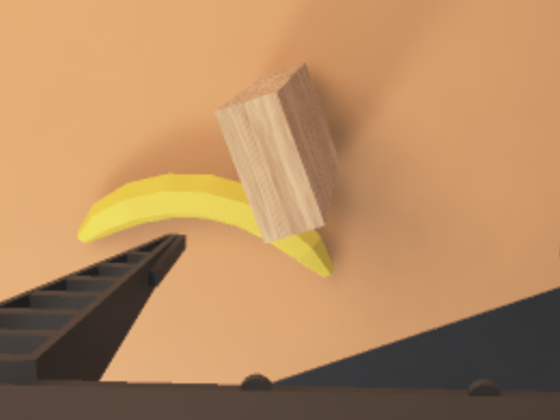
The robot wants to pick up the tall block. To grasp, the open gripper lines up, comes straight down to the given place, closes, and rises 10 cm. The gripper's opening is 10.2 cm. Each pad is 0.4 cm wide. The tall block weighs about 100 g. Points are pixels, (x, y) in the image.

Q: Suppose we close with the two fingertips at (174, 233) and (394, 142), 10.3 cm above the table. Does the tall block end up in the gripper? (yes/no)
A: no
